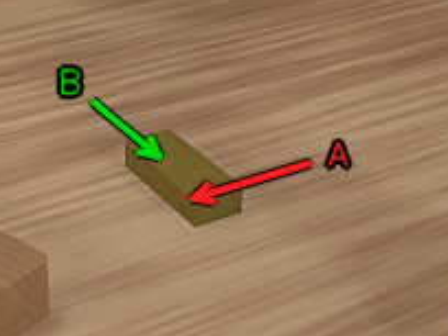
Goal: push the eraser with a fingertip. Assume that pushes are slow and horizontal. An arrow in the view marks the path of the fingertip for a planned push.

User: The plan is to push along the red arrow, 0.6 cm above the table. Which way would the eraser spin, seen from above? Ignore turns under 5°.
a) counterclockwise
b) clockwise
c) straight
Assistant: b
